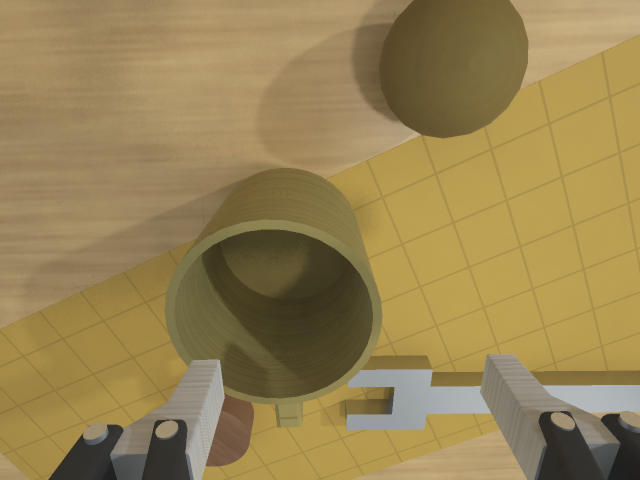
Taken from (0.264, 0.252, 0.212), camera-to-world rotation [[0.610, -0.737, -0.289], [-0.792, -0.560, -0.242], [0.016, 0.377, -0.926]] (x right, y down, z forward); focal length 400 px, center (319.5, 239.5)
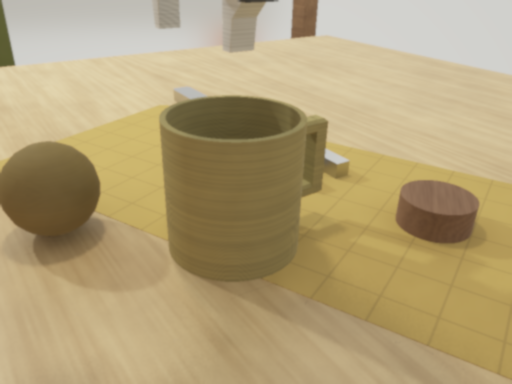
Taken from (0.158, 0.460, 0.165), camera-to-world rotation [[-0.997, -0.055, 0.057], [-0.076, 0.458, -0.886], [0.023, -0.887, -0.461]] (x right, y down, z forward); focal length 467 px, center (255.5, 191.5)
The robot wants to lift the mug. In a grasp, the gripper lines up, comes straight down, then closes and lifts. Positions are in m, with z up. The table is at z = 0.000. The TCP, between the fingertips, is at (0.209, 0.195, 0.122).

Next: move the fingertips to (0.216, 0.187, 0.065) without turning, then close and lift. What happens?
It's held firmly, and lifts cleanly.

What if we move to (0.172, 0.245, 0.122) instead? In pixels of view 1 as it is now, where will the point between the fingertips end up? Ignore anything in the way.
(133, 377)

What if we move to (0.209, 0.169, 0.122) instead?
(420, 418)

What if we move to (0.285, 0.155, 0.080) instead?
(570, 211)

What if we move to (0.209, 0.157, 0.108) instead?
(437, 403)

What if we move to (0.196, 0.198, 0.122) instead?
(317, 401)

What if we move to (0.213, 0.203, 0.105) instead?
(336, 319)

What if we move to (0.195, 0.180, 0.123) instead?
(363, 433)

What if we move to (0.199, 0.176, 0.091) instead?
(368, 362)
